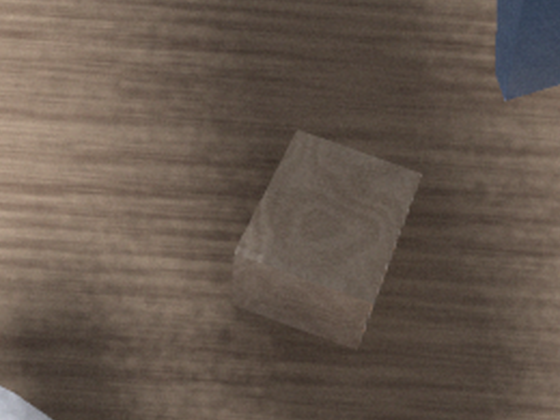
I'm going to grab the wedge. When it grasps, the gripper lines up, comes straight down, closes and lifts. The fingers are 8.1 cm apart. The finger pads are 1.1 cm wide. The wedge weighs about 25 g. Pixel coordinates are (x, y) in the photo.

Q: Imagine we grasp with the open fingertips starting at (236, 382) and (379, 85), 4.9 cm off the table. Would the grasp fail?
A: Yes
